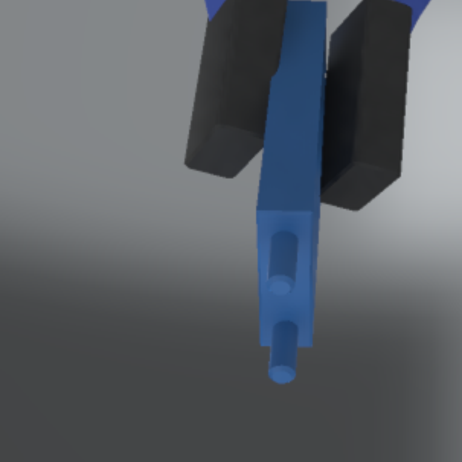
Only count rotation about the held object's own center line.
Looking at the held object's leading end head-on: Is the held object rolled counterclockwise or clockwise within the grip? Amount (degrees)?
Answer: counterclockwise, 23 deg

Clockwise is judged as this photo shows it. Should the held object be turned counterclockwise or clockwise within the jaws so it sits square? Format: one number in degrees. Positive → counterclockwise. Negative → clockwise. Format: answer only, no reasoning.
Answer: -23

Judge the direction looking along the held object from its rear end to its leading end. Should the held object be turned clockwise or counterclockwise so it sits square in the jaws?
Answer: counterclockwise

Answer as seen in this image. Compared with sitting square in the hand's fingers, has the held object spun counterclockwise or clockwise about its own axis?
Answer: counterclockwise
